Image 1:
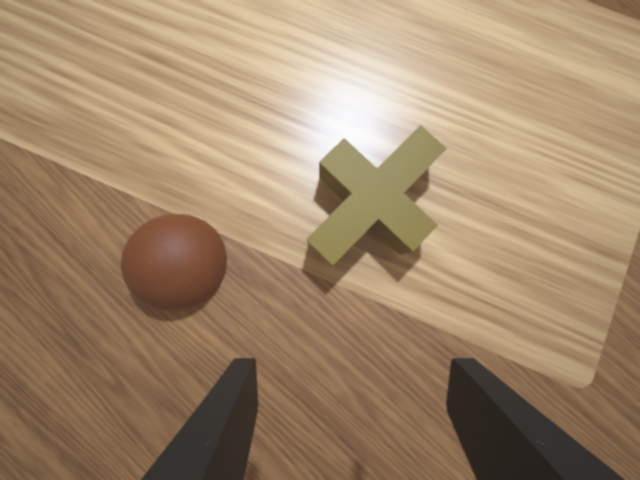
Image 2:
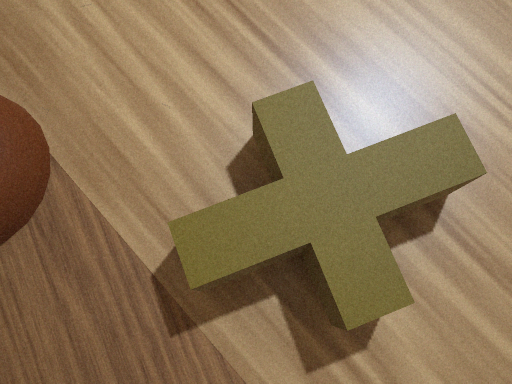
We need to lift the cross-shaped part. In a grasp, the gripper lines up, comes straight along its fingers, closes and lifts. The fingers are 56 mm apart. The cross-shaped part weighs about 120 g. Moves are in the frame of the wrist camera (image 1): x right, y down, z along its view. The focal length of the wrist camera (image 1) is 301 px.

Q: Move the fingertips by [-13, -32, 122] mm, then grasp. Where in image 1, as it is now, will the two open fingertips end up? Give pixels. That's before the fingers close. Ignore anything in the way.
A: [275, 254] and [355, 254]

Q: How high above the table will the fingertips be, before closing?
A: 16 mm

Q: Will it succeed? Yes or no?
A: No

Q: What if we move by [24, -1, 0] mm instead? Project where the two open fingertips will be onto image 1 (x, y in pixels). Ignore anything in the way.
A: [339, 380] and [529, 380]

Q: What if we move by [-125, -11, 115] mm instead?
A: [107, 285] and [190, 285]
